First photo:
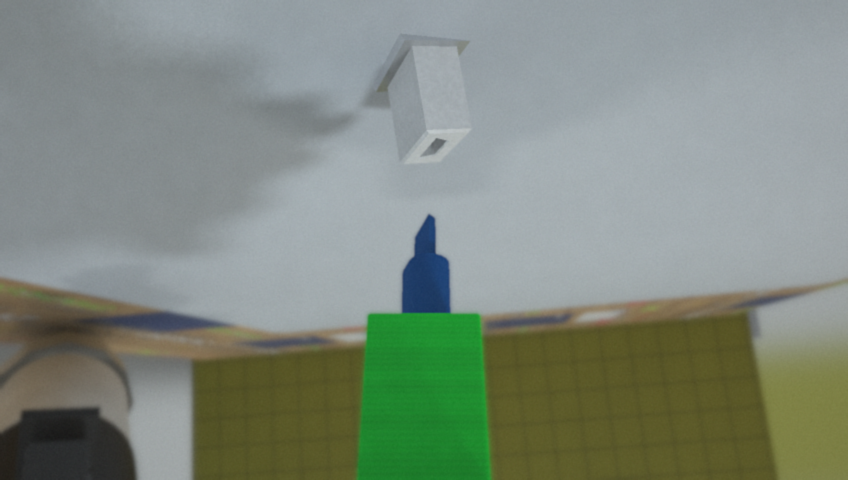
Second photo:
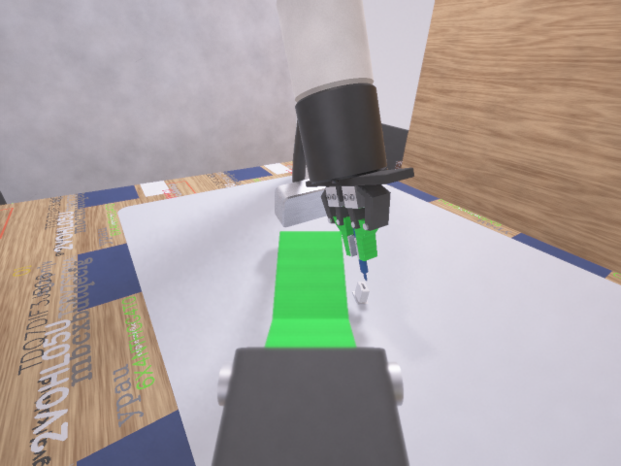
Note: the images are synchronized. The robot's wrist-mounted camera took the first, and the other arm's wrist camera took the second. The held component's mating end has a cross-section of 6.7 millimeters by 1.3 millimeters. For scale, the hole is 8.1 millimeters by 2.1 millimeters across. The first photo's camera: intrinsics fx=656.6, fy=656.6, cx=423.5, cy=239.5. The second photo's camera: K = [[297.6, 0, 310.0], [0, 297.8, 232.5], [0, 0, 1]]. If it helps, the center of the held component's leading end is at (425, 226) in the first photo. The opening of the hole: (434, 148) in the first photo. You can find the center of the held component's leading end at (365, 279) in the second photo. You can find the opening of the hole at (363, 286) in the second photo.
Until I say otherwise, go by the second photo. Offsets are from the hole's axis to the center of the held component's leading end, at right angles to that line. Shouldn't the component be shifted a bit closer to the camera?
No
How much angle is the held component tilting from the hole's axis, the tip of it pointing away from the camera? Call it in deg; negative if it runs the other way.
-10
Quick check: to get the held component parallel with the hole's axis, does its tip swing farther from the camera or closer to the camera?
farther
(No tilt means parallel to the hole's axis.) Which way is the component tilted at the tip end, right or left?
Right
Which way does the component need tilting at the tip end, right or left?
Left
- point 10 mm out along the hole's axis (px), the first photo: (445, 214)
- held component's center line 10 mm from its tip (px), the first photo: (425, 284)
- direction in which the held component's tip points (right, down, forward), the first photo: [0.00, -0.83, 0.56]
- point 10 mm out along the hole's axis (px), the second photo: (366, 277)
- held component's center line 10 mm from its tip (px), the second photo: (363, 268)
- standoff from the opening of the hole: 10 mm
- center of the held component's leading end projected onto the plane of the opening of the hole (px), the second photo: (363, 289)
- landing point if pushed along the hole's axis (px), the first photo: (414, 159)
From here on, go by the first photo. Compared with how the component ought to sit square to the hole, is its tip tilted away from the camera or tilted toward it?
Away from the camera
